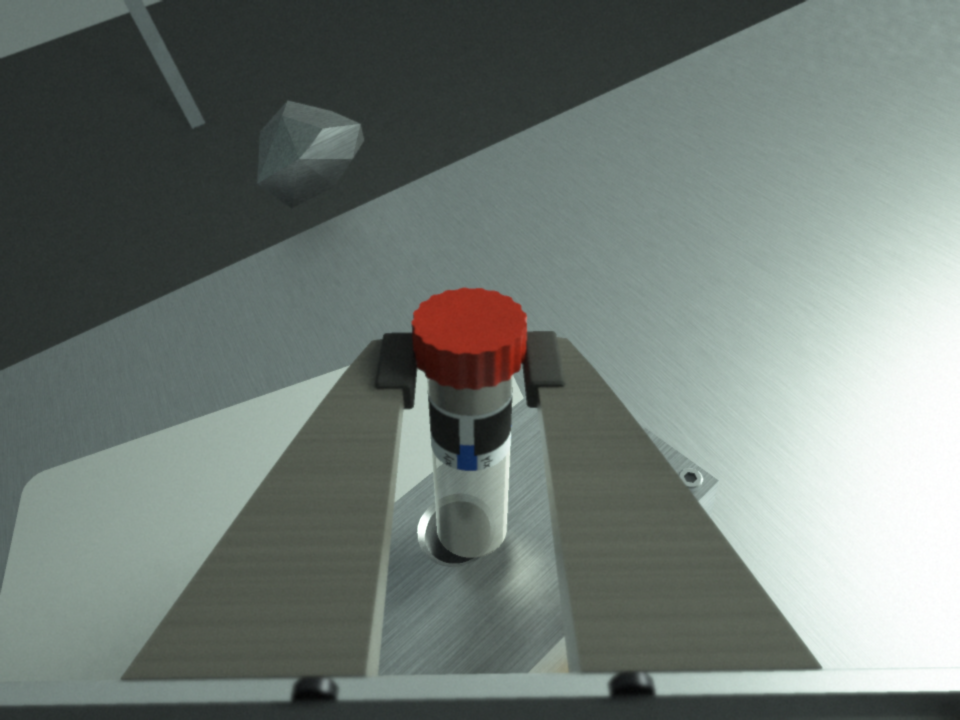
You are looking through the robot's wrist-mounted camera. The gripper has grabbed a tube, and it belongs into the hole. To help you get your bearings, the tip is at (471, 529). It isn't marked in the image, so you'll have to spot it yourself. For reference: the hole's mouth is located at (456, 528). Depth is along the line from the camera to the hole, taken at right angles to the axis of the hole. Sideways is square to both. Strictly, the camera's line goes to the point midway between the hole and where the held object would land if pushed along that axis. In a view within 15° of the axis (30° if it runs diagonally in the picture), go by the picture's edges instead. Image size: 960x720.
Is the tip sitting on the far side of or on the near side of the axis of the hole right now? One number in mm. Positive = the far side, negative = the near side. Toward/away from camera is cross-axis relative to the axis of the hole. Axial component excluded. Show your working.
Tip at (471, 529), hole at (456, 528)
Gap along the axis ≈ 9.5 mm
Pushed straight in, it lands at (477, 545)
Its miss has a component of 23.5 px to the near side
Scale that way ≈ 3.26 px/mm
Offset = 23.5 / 3.26 = 7.2 mm
Answer: -7.2
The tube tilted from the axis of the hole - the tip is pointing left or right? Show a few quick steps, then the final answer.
Tip at (471, 529)
50 mm back along its center line: (470, 388)
If it were straight, that would be at (430, 421)
The difference has a component of 49.9 px right
At about 4.71 px/mm, that's 49.9 / 4.71 = 10.6 mm
Its rear end leans asin(10.6 / 50) = 12° that way, so its tip points left
Answer: left
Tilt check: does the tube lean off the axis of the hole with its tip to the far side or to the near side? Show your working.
Tip at (471, 529)
50 mm back along its center line: (470, 388)
If it were straight, that would be at (430, 421)
The difference has a component of 20.3 px to the far side
At about 3.68 px/mm, that's 20.3 / 3.68 = 5.5 mm
Its rear end leans asin(5.5 / 50) = 6° that way, so its tip points to the near side
Answer: near side
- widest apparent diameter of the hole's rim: 68 px
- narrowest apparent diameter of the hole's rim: 60 px
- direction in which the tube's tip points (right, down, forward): [0.00, 0.78, 0.63]
